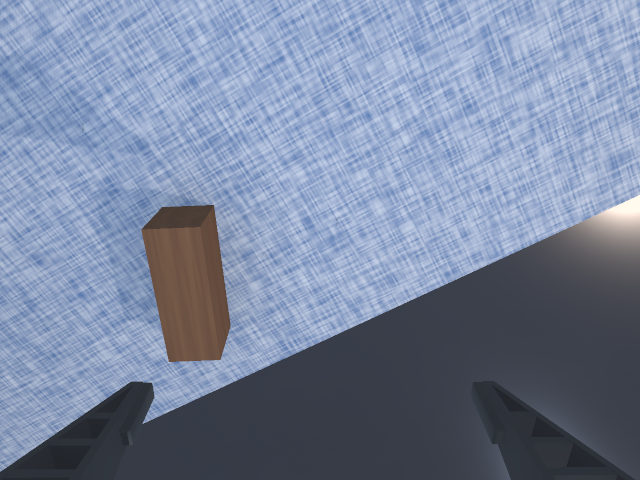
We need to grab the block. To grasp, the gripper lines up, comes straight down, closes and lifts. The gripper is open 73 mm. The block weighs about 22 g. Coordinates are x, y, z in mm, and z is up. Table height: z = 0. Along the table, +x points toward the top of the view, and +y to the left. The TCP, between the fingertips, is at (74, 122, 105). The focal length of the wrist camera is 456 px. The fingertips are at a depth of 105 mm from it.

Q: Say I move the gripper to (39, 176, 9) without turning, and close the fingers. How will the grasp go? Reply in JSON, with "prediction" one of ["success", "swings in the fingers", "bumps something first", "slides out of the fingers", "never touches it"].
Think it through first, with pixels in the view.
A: Open fingertips: (114, 303) and (276, 303)
Their height above the table: 9 mm
Way in: clear.
The fingers overlap it by 17 mm from their tips.
Width at the pads: 21 mm
Once gripped, the pads press on it head-on.
Weight: about 22 g
Center of mass: (191, 283), 12 mm horizontally from the middle of where it's gripped
The pads can hold that.
Answer: {"prediction": "success"}
